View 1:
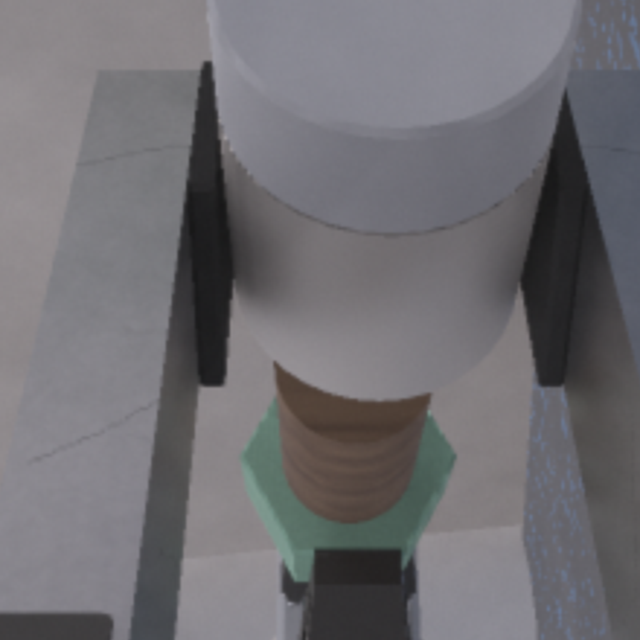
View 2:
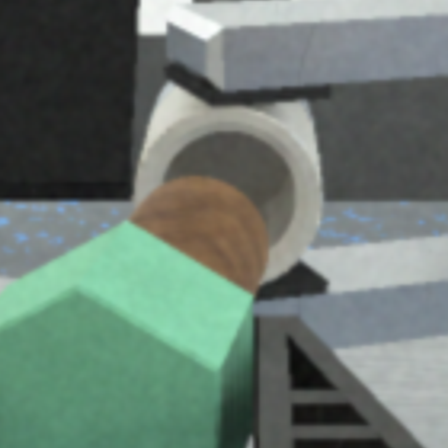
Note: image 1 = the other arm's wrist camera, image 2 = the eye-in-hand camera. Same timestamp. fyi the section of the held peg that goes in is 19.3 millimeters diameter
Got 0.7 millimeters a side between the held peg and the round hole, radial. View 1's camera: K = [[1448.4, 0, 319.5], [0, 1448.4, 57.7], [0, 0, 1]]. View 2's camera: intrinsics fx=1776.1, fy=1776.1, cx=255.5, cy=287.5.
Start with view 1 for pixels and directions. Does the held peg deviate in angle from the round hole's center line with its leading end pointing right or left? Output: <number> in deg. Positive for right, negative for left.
1
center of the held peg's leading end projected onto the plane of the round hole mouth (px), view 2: (204, 191)
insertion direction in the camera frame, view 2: [0.00, -0.30, 0.95]
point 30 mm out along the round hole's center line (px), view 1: (367, 393)
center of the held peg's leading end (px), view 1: (355, 362)
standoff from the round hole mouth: 0.0291 m
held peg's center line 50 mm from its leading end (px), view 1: (347, 465)
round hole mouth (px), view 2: (228, 200)
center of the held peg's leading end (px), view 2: (198, 246)

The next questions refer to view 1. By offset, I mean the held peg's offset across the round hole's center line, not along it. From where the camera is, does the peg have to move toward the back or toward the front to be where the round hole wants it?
front

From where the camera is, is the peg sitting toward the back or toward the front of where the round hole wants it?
back
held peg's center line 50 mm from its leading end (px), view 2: (120, 375)
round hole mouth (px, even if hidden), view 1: (375, 269)

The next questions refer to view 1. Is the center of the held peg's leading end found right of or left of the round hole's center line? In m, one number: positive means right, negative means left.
-0.0017

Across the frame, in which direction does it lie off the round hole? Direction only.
left
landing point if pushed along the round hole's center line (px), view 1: (360, 238)
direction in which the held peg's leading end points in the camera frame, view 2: [0.14, -0.30, 0.94]

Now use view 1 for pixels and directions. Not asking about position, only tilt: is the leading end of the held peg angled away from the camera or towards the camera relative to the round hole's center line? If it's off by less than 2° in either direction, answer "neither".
towards

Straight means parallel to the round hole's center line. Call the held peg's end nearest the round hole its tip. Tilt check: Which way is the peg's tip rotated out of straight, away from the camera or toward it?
The tip is rotated 8° toward the camera.
